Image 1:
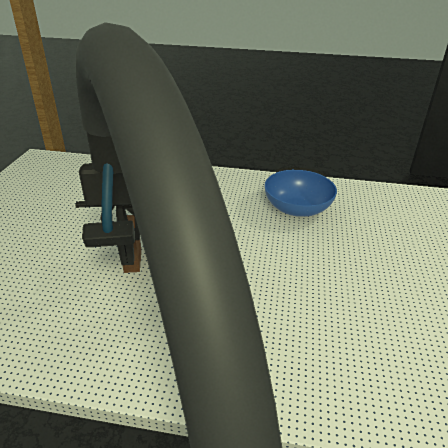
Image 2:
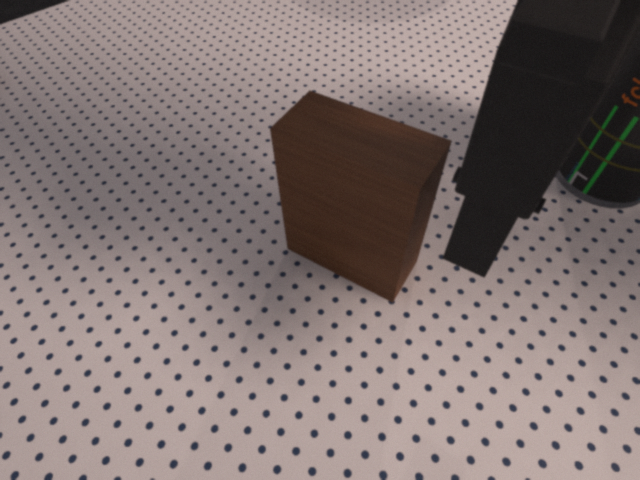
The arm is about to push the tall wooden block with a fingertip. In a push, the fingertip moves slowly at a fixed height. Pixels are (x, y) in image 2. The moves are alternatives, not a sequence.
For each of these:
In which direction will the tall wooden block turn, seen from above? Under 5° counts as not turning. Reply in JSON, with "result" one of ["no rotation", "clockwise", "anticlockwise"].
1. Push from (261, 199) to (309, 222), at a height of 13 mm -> {"result": "no rotation"}
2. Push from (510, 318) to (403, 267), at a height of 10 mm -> {"result": "no rotation"}
